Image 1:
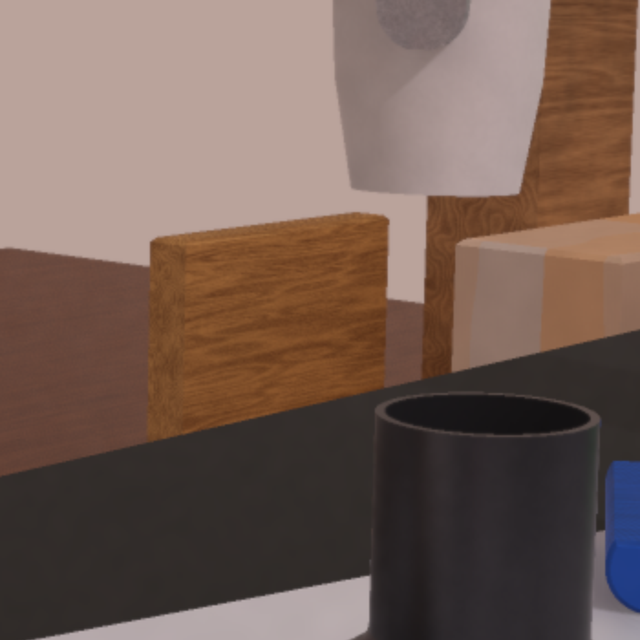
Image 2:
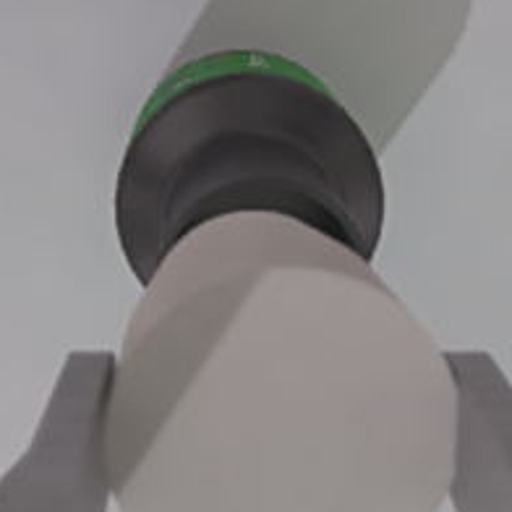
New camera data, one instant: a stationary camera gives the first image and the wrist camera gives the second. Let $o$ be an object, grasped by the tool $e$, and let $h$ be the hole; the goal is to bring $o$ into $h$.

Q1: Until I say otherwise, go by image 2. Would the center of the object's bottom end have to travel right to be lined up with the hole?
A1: yes
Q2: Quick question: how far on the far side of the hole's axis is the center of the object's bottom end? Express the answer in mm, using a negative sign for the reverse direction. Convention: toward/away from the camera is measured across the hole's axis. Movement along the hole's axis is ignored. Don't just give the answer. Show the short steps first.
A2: Image 2: leading end at [251, 309], hole at [263, 281]
Image 1: leading end at [434, 190], hole at [487, 413]
Let g be the gap along the axis, d the offset away from image 2's camera, and s the offset to the right in image 2
s ≈ -1.9 mm
In image 2 it looks 2.6 mm out along the axis: 0.34 g + 0.94 d + 0.02 s = 2.6
In image 1 it looks 28.7 mm out along the axis: 0.98 g + 0.19 s = 28.7
Solving: g = 29.7 mm, d = -7.9 mm
So: -7.9
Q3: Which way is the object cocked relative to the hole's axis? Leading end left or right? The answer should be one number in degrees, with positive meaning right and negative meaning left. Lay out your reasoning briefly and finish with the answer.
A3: Leading end at [251, 309]
20 mm back along its center line: [272, 391]
If it were straight, that would be at [263, 392]
The difference has a component of 9.4 px right
At about 11.35 px/mm, that's 9.4 / 11.35 = 0.8 mm
Its back end leans asin(0.8 / 20) = 2° that way, so its leading end points left
So: -2
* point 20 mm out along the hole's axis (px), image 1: [492, 263]
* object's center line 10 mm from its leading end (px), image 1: [437, 113]
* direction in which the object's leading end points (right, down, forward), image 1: [-0.03, 1.00, 0.09]
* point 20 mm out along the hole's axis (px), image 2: [273, 339]
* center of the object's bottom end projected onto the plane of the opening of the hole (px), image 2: [240, 229]
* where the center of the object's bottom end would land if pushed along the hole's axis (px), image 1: [427, 414]
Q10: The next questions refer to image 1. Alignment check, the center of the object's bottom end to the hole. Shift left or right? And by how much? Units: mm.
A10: 7.9 mm right
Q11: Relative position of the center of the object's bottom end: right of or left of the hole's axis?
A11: left
